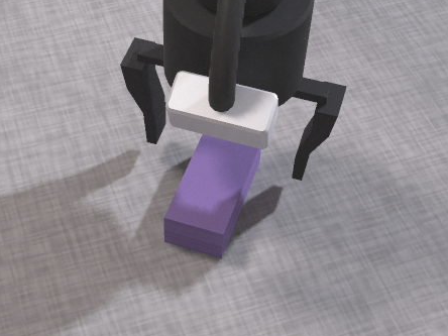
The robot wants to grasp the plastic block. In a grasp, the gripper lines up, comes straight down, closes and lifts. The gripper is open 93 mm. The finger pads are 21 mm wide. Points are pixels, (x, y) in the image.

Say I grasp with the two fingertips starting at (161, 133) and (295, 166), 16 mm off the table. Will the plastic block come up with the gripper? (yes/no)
yes
